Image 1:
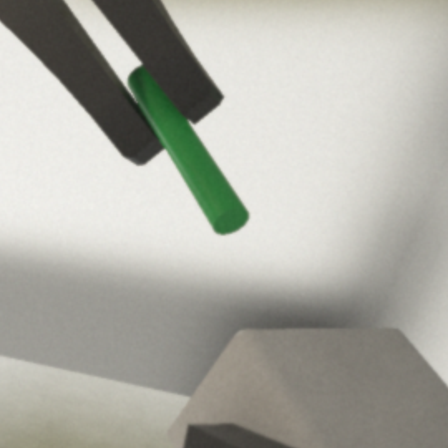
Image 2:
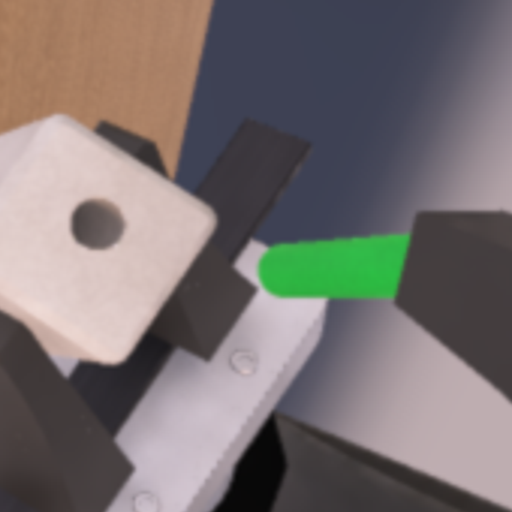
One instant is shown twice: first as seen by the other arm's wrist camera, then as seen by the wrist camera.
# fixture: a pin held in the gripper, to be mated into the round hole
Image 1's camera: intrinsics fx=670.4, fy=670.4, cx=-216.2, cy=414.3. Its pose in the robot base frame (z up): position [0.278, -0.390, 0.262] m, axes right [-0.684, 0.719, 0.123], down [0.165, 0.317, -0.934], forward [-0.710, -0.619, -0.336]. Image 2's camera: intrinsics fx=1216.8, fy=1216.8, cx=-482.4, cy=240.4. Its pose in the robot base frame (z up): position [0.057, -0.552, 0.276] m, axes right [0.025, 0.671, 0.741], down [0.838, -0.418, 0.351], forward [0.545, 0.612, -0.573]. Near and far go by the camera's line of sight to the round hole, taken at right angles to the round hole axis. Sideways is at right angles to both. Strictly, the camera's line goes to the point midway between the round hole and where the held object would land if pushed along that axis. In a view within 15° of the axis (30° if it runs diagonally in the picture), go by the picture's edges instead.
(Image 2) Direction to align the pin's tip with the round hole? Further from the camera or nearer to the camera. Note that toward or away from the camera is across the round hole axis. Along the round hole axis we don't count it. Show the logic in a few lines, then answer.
Image 2: tip at (284, 271), round hole at (98, 224)
Image 1: tip at (231, 221), round hole at (282, 381)
Let g be the gap along the axis, d the offset away from image 2's camera, and s the offset downward in image 2
s ≈ 7.2 mm
In image 2 it looks 17.3 mm out along the axis: 0.37 g + 0.93 d - 0.05 s = 17.3
In image 1 it looks 28.9 mm out along the axis: 0.84 g + 0.06 d + 0.53 s = 28.9
Solving: g = 29.3 mm, d = 7.3 mm
Answer: nearer

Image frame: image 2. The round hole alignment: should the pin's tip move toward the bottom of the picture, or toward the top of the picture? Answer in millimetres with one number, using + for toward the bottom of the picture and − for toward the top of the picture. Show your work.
Tip at (284, 271), round hole at (98, 224)
Gap along the axis ≈ 29.2 mm
Pushed straight in, it lands at (161, 274)
Its miss has a component of 54.3 px toward the bottom of the picture
Scale that way ≈ 7.59 px/mm
Offset = 54.3 / 7.59 = 7.2 mm
Answer: -7.2

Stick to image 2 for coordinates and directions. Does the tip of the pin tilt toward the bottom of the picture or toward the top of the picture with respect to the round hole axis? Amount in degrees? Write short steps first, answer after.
Tip at (284, 271)
10 mm back along its center line: (344, 268)
If it were straight, that would be at (341, 270)
The difference has a component of 1.2 px toward the top of the picture
At about 10.07 px/mm, that's 1.2 / 10.07 = 0.1 mm
Its rear end leans asin(0.1 / 10) = 1° that way, so its tip points toward the bottom of the picture
Answer: 1 degree down

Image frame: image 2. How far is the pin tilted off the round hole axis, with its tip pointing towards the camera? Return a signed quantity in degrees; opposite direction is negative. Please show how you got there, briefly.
If it were straight, the pin would be seen about 28° from end-on
It's seen about 30° from end-on
Its rear end leans 30 - 28 = 2° further from the camera, so its tip points nearer to the camera
Answer: 2
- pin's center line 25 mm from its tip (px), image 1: (183, 146)
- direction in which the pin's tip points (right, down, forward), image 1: [-0.03, 0.79, -0.62]
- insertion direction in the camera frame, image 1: [0.00, 0.77, -0.64]
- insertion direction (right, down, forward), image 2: [0.07, 0.04, 1.00]
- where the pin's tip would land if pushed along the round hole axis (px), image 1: (313, 335)
